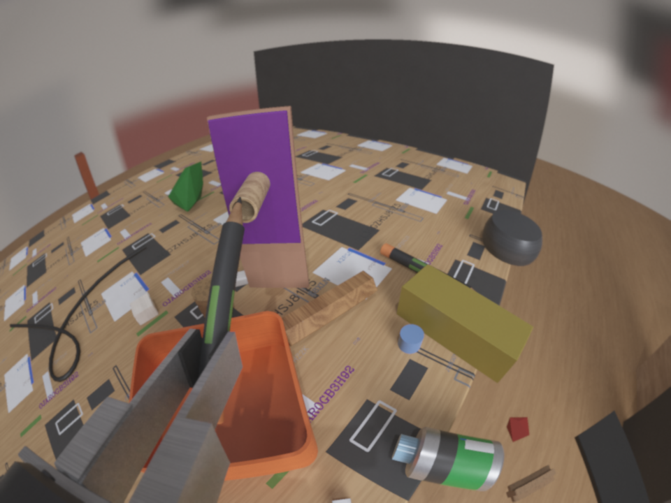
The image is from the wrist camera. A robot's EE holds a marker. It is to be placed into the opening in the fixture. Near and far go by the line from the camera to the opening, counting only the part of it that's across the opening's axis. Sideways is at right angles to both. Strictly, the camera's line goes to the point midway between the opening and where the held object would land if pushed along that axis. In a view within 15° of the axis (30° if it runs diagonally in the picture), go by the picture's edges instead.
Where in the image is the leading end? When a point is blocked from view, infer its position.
(240, 197)

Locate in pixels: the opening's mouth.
(243, 210)

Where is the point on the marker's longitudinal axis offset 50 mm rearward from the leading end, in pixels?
(226, 267)

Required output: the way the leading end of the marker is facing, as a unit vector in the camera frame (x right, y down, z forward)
[0.00, -0.89, 0.46]

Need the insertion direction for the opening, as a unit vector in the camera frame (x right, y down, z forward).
[0.01, -0.62, 0.78]

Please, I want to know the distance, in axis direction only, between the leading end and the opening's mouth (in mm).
0 mm

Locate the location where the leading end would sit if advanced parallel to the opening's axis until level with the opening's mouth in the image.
(240, 197)

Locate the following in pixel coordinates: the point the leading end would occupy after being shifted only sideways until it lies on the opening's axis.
(243, 210)

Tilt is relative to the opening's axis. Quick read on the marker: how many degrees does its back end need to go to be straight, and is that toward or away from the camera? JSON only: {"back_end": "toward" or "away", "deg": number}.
{"back_end": "toward", "deg": 19.7}

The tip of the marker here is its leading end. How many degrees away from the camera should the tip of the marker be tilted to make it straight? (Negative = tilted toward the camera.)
19.7°

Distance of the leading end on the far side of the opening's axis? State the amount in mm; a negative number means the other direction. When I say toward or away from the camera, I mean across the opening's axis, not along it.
-8

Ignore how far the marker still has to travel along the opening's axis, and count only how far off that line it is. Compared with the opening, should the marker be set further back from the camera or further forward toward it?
Further back

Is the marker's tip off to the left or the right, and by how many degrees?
The left, 13.8°

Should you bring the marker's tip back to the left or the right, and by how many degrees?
The right, 13.8°
